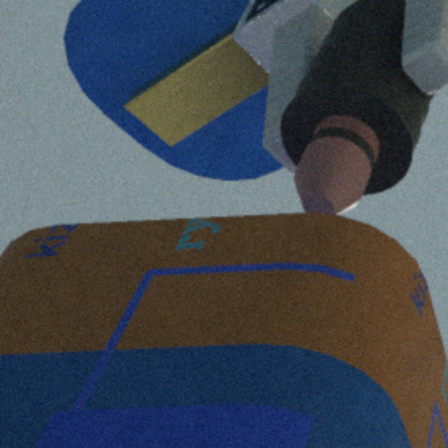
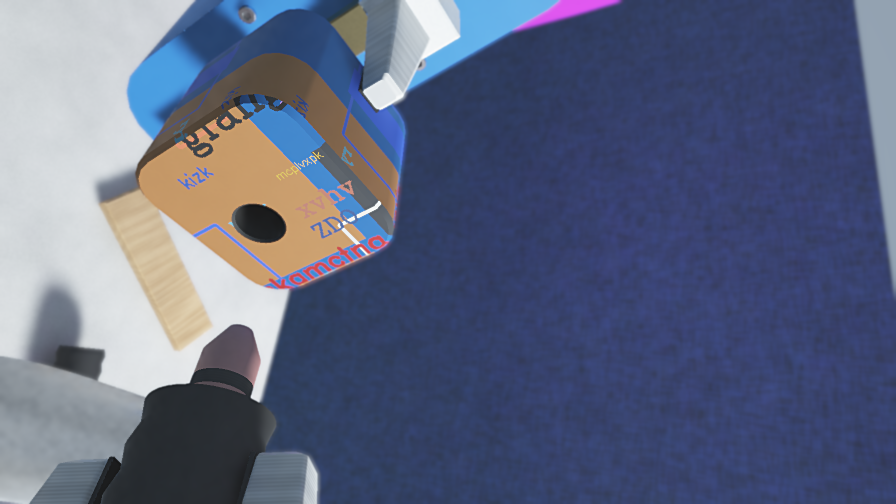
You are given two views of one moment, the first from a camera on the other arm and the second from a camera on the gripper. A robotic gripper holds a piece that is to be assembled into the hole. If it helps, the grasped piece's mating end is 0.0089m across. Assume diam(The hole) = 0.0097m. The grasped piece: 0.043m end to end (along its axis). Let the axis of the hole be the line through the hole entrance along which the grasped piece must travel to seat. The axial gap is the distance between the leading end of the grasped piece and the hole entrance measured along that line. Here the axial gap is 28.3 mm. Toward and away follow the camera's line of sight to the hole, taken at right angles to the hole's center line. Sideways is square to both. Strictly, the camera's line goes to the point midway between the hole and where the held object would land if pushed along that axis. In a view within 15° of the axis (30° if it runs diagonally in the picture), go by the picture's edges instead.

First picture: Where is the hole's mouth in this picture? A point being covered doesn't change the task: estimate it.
(306, 378)
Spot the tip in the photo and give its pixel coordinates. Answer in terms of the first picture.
(318, 207)
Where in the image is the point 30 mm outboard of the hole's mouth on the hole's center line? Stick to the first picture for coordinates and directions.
(363, 195)
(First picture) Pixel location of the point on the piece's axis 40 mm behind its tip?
(386, 52)
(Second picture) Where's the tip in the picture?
(240, 331)
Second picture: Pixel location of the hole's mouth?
(259, 224)
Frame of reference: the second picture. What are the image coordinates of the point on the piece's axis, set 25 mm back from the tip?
(186, 490)
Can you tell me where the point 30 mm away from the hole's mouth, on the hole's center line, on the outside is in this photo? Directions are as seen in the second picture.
(212, 348)
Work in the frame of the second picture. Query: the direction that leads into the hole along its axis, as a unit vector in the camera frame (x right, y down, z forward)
[0.01, -0.71, 0.71]
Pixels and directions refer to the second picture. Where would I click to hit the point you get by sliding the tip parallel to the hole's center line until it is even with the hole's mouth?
(280, 214)
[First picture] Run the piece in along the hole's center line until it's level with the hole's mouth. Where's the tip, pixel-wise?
(255, 382)
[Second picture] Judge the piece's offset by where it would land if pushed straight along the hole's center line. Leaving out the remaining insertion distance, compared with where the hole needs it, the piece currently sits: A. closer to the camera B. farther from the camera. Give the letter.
A
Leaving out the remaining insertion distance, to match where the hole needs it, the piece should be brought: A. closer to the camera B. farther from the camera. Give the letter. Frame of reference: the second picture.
B
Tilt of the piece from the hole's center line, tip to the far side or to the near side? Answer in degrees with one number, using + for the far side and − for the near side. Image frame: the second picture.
-2
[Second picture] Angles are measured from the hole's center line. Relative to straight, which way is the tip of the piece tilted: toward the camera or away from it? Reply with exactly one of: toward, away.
toward
